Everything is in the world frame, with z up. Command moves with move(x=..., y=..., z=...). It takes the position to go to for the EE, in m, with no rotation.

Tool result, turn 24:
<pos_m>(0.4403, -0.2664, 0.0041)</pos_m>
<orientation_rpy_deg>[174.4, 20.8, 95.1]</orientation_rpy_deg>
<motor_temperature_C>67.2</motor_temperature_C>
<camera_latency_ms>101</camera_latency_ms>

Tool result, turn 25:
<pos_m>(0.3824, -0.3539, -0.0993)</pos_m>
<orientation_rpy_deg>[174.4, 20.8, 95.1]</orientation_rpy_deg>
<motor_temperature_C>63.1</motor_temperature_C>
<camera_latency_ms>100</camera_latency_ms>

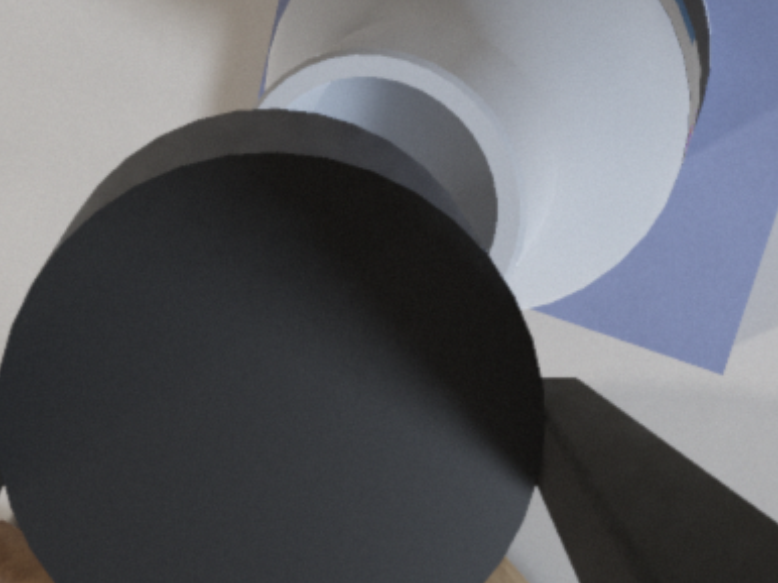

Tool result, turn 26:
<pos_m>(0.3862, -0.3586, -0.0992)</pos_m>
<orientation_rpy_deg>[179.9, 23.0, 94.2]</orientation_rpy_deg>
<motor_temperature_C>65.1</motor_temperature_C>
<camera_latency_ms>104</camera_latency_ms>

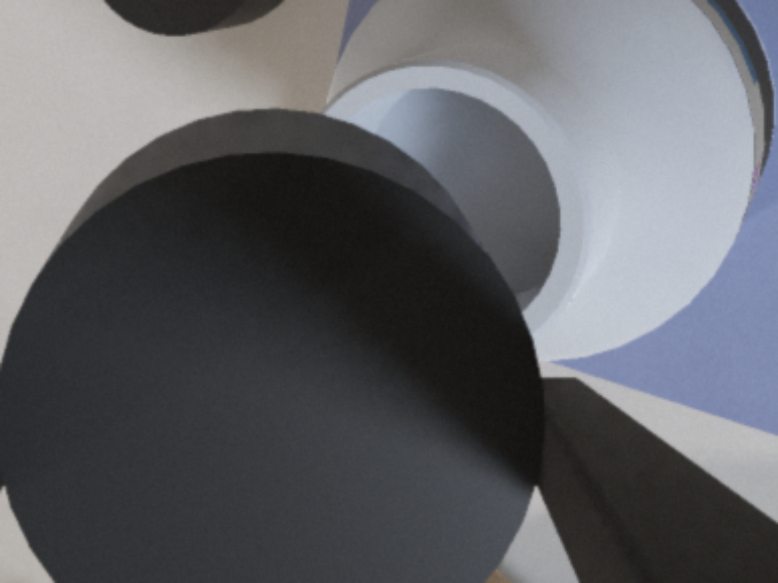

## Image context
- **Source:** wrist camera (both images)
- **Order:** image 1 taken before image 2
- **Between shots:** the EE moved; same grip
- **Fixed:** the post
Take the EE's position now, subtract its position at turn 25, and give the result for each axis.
(0.0038, -0.0047, 0.0001)
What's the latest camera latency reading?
104 ms
